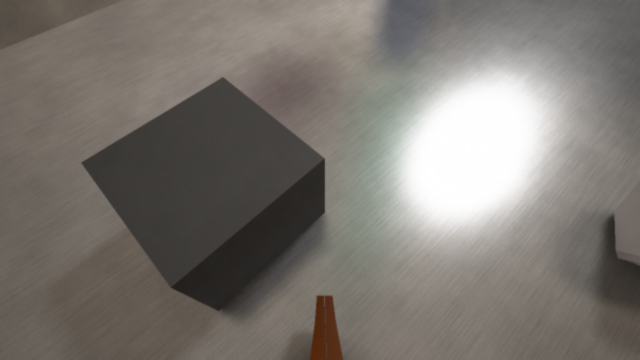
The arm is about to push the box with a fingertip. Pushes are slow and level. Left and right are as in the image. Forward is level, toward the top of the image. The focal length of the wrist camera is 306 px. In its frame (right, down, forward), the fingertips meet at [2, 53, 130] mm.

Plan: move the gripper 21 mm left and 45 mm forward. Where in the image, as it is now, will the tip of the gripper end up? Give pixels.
[282, 210]

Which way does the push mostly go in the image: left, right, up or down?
up

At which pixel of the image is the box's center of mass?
[220, 191]

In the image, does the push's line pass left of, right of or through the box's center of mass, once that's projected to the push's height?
Right of it

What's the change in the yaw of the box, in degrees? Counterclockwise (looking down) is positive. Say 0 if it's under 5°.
14

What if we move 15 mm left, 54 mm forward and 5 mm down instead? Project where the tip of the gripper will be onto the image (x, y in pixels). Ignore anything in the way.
[296, 197]

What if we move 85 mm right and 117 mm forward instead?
[460, 102]
